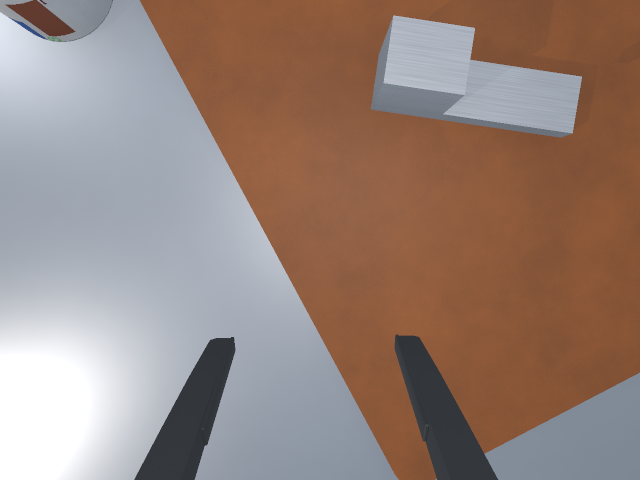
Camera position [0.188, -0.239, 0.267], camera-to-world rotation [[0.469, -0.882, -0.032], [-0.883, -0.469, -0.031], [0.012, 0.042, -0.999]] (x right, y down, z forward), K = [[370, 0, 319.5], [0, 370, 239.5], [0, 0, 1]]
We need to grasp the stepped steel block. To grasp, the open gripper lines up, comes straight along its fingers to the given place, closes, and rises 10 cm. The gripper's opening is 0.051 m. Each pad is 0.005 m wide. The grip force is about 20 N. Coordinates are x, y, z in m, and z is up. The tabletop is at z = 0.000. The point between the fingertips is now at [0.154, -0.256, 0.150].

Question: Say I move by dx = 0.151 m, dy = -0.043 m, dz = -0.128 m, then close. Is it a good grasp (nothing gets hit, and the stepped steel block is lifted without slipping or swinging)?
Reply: No

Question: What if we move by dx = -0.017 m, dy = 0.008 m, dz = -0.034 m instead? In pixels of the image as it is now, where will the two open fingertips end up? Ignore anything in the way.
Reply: [215, 344] and [339, 342]

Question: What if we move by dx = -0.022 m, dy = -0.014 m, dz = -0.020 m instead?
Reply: [253, 395] and [388, 393]

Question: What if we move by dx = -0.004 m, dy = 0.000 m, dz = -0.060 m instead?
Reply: [257, 311] and [363, 310]

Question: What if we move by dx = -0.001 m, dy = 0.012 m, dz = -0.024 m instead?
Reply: [219, 311] and [352, 309]

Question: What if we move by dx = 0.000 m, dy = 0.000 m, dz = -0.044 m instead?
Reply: [256, 311] and [373, 309]

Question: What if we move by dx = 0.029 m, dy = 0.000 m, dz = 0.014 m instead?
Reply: [272, 267] and [454, 265]

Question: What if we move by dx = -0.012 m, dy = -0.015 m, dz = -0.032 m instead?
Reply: [270, 360] and [395, 358]
